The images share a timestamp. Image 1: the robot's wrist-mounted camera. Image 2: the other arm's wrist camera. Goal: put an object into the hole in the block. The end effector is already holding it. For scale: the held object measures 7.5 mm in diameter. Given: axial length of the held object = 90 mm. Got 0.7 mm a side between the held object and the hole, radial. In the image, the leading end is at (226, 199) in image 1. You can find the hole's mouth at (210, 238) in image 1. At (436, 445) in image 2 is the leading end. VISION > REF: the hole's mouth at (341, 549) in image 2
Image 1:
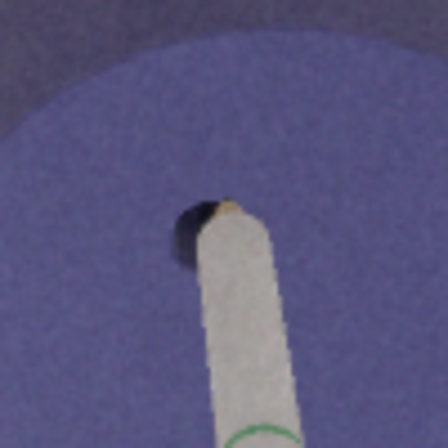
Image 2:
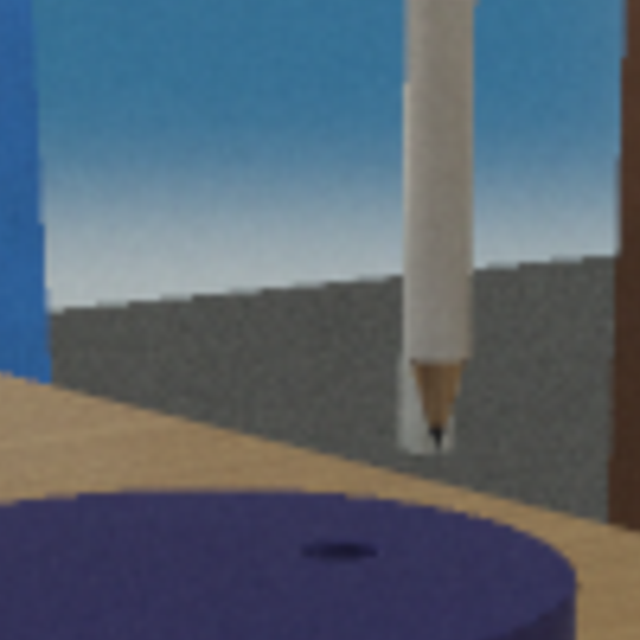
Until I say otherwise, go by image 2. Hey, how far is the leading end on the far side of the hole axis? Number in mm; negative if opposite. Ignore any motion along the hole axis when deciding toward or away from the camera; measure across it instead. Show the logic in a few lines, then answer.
Image 2: leading end at (436, 445), hole at (341, 549)
Image 1: leading end at (226, 199), hole at (210, 238)
Let g be the gap along the axis, d the offset away from image 2's camera, and s the offset to the right in image 2
s ≈ 10.9 mm
In image 2 it looks 11.7 mm out along the axis: 0.97 g + 0.23 d = 11.7
In image 1 it looks 2.2 mm across the axis (right is positive): -0.95 d + 0.31 s = 2.2
Solving: g = 11.8 mm, d = 1.2 mm
Answer: 1.2
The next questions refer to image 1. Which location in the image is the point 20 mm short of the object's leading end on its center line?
(239, 295)
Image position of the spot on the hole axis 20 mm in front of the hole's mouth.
(221, 329)
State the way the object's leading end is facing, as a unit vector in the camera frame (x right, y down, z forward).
[0.00, -0.65, 0.76]
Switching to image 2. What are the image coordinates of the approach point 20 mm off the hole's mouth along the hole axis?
(340, 375)
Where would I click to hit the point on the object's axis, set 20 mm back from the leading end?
(438, 266)
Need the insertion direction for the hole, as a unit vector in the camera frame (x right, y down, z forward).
[0.00, 0.95, 0.33]
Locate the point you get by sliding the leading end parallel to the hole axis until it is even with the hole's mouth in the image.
(436, 547)
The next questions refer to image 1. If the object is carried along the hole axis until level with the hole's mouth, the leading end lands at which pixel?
(219, 149)
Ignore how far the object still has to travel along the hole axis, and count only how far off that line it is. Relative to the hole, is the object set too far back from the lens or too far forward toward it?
Too far forward toward the lens, 10.7 mm.
